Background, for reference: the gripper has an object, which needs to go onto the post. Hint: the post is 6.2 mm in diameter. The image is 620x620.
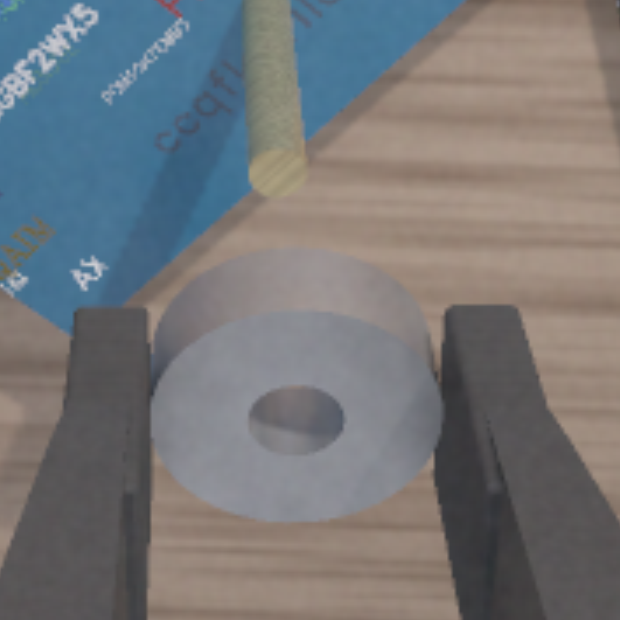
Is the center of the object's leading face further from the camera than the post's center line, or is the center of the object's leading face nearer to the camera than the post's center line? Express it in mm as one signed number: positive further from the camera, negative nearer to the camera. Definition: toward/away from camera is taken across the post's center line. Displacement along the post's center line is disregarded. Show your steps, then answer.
Leading end at (291, 353), post at (277, 173)
Gap along the axis ≈ 25.9 mm
Pushed straight on, it lands at (278, 185)
Its miss has a component of 12.1 px further from the camera
Scale that way ≈ 7.87 px/mm
Offset = 12.1 / 7.87 = 1.5 mm
Answer: 1.5

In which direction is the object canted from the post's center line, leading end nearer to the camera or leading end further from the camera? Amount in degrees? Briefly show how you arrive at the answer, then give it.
Leading end at (291, 353)
10 mm back along its center line: (297, 437)
If it were straight, that would be at (297, 433)
The difference has a component of 3.6 px further from the camera
At about 8.83 px/mm, that's 3.6 / 8.83 = 0.4 mm
Its tail end leans asin(0.4 / 10) = 2° that way, so its leading end points nearer to the camera
Answer: Nearer, 2°
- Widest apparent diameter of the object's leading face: 278 px
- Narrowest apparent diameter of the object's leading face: 207 px
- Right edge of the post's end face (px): (307, 171)
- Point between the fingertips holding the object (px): (294, 393)
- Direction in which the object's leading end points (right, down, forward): [0.01, -0.50, 0.87]
